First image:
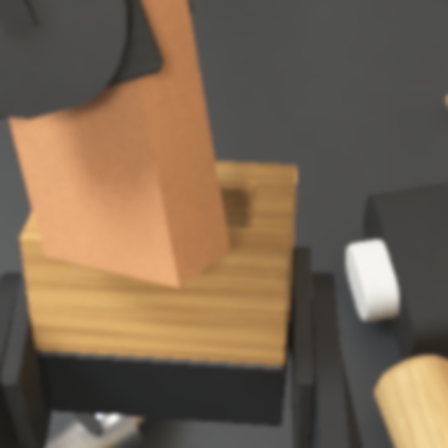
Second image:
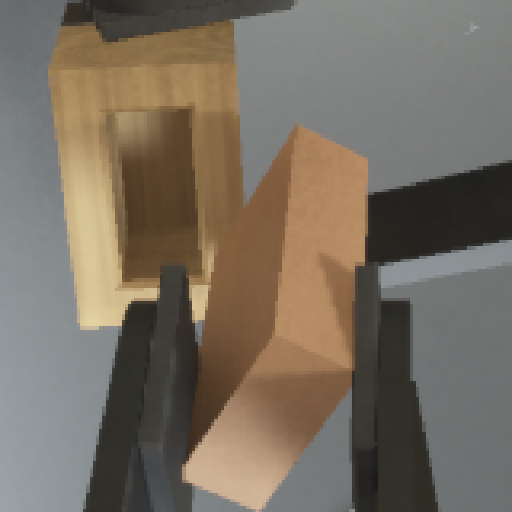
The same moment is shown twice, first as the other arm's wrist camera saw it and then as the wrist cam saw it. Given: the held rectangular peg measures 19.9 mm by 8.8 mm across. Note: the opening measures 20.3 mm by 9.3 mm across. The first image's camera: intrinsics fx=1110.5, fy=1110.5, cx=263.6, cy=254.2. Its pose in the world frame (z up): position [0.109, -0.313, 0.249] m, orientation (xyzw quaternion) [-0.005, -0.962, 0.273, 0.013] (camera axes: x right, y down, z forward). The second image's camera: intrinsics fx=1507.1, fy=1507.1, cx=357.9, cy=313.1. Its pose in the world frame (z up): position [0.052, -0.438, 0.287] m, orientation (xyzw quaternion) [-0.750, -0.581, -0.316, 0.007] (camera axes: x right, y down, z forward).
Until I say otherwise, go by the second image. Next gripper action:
Swing the held rectangular peg's tail end 7 deg right and 10 deg closer to the camera, pivoting on its tip. Roll it 31 deg counterclockwise, as seen from its tail end. Move the held rectangular peg 14.9 mm left and 0.6 mm closer to the camera. Then push it straight in.
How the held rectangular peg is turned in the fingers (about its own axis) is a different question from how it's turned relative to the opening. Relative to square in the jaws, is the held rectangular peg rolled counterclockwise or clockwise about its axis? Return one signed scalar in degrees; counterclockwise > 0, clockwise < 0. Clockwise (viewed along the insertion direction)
-31
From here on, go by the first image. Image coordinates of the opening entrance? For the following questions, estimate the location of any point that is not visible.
(166, 199)
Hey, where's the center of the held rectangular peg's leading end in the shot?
(135, 252)
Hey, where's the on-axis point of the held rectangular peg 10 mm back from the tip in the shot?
(117, 169)
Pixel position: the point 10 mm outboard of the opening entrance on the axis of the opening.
(163, 127)
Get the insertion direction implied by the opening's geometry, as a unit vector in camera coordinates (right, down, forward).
[-0.01, 0.82, 0.57]
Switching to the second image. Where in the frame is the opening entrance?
(154, 200)
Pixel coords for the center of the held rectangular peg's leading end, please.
(289, 208)
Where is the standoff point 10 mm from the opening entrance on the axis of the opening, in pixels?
(152, 236)
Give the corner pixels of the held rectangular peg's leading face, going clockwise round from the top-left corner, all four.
(296, 123), (367, 159), (282, 287), (214, 255)
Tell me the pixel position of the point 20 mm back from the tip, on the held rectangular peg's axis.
(277, 316)
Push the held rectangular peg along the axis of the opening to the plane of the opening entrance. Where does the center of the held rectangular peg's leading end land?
(288, 200)
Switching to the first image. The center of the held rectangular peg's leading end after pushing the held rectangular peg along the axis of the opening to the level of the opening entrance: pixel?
(136, 269)
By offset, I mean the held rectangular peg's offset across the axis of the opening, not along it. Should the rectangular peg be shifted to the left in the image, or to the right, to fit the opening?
It should be shifted to the right.
